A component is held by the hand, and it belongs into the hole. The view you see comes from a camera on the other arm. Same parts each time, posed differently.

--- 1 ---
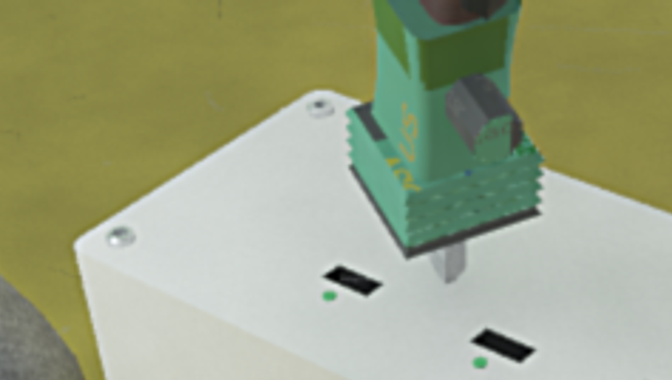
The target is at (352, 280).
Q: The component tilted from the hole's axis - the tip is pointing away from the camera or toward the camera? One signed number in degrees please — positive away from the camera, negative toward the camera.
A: 10

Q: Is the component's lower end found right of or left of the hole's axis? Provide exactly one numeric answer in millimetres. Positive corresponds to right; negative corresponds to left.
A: 12.3

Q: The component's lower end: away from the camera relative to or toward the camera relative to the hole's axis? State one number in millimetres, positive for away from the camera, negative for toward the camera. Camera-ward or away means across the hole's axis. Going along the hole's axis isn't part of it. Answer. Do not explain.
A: -1.5

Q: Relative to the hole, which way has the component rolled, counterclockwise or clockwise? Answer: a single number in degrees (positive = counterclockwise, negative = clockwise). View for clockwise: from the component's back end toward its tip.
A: -27

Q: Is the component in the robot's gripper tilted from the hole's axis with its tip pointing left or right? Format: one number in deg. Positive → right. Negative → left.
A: -2

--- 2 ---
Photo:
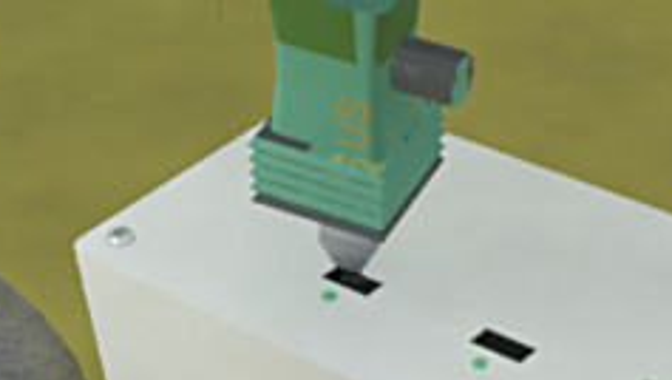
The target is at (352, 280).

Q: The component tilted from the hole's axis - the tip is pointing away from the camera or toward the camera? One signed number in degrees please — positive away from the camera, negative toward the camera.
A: 8

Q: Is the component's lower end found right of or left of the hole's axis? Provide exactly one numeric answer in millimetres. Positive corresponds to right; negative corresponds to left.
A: -0.1

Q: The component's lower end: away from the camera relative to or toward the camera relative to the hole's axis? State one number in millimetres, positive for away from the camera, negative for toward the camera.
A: 2.7

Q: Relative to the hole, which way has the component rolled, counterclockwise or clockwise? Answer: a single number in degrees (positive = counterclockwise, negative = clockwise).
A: 15

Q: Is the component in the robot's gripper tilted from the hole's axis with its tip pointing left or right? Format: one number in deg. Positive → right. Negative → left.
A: -4

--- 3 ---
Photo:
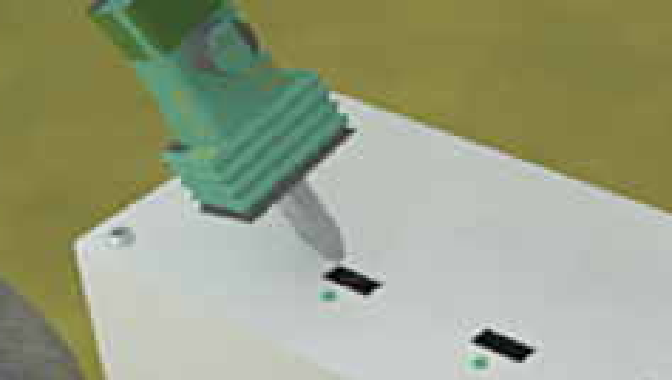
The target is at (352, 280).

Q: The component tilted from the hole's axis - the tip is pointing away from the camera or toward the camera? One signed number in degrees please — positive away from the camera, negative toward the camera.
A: -10

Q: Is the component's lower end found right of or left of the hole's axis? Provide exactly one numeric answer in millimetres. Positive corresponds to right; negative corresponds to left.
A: -1.8

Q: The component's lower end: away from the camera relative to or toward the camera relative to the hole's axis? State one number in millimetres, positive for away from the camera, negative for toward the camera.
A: 4.2

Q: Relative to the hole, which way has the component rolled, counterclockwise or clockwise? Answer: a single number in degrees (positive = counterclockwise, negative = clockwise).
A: -15

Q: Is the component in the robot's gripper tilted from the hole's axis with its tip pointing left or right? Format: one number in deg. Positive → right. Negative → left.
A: 27

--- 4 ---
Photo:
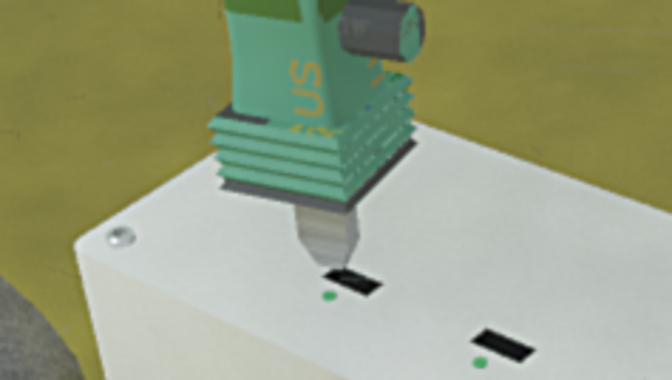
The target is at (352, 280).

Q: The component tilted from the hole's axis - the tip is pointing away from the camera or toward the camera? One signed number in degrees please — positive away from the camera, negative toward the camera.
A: -2

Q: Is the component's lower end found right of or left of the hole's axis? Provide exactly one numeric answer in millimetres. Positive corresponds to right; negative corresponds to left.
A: -2.4

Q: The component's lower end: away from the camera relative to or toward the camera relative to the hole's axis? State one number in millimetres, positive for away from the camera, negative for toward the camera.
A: -1.3

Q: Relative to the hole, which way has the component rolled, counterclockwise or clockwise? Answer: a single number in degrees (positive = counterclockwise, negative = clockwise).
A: 12

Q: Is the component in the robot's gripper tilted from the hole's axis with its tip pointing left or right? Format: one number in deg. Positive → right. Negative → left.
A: 1

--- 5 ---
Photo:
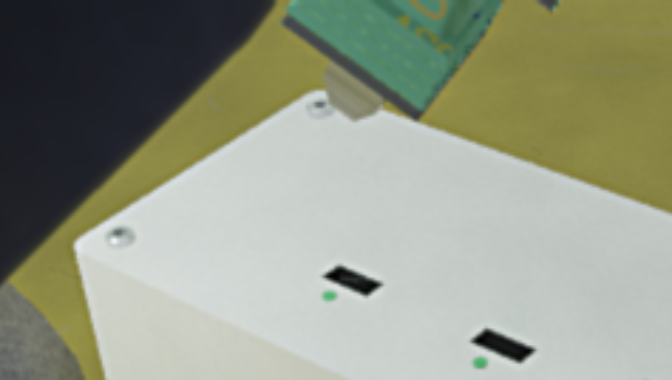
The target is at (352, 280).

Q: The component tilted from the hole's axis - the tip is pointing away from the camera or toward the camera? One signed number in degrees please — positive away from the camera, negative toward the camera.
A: 22

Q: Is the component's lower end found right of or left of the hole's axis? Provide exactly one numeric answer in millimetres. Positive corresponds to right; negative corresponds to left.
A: 1.1

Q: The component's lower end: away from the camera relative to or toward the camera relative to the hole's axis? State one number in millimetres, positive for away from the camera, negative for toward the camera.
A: -3.1

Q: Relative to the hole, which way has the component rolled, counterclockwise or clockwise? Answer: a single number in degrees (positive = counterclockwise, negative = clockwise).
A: 15

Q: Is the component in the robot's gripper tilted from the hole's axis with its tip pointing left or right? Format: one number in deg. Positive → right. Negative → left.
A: -23
